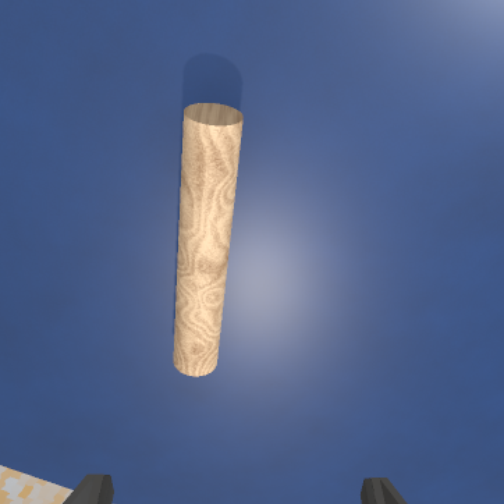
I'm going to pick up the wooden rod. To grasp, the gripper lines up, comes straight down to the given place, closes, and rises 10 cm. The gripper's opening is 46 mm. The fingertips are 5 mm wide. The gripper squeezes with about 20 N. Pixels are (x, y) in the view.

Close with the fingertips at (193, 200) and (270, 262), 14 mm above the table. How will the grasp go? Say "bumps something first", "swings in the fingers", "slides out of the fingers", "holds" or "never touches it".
bumps something first
